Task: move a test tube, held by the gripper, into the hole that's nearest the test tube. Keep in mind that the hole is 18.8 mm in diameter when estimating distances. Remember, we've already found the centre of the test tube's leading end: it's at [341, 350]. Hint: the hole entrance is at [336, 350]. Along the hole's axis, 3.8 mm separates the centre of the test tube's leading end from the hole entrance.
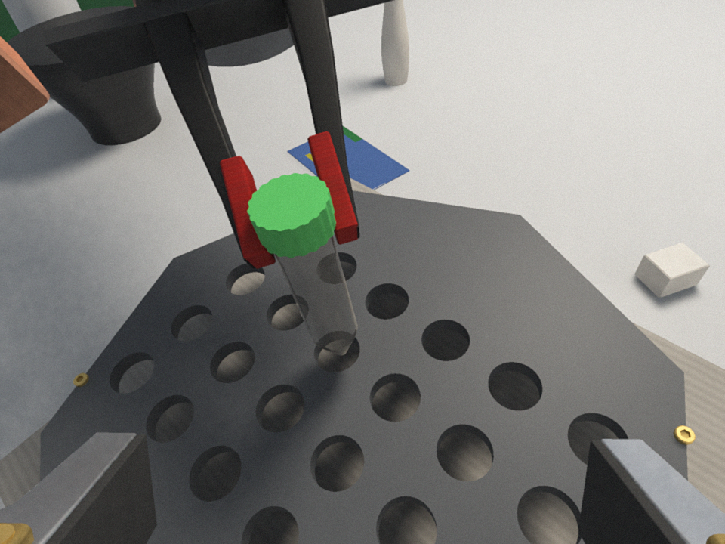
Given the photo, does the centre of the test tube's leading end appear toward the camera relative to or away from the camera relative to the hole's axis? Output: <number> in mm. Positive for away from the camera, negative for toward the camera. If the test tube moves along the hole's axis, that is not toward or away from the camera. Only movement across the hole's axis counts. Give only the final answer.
-2.8
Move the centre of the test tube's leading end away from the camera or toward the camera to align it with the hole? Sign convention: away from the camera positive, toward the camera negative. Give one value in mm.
2.8
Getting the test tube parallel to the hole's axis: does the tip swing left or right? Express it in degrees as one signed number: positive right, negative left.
0
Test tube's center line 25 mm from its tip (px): [328, 315]
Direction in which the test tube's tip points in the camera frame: [0.14, 0.62, 0.77]
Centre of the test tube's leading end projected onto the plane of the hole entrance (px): [343, 355]
